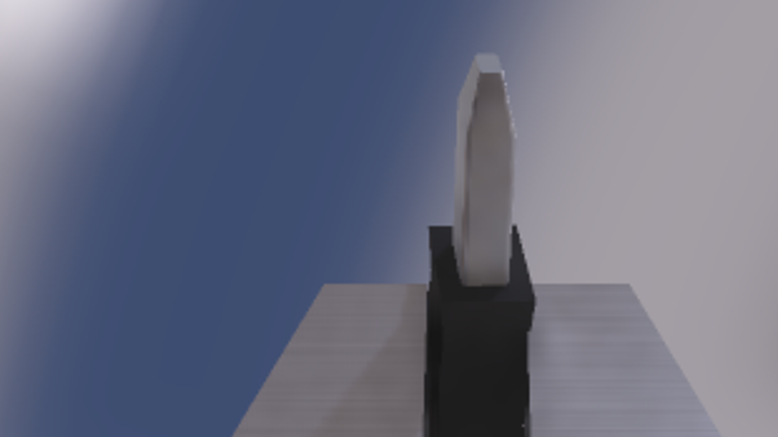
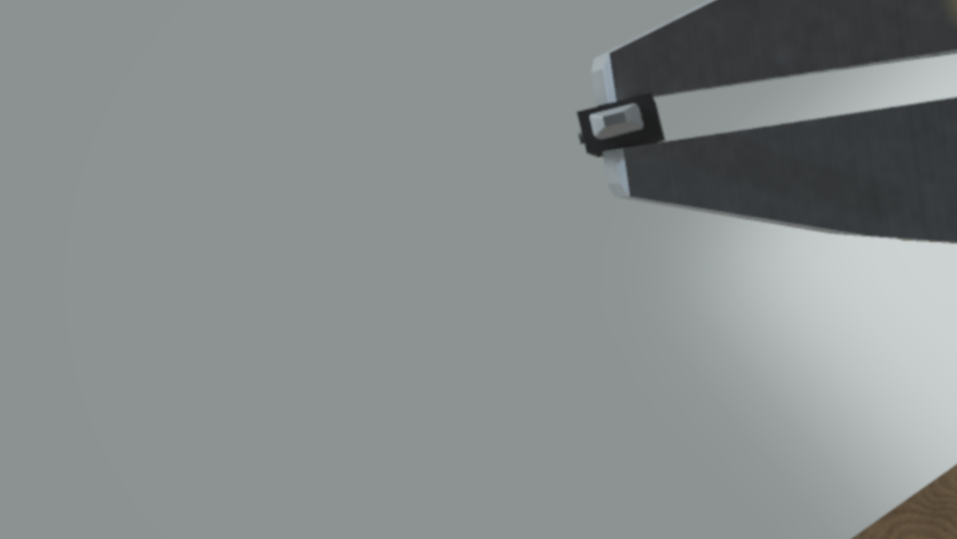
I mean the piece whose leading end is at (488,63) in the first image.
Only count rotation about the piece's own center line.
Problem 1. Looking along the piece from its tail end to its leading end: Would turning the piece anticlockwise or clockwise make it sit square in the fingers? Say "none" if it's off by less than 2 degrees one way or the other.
Anticlockwise
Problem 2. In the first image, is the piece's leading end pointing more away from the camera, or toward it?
Toward
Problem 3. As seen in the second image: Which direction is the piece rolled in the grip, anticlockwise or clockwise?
Anticlockwise
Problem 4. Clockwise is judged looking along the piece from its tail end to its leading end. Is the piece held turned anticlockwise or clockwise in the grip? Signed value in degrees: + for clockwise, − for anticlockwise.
+6
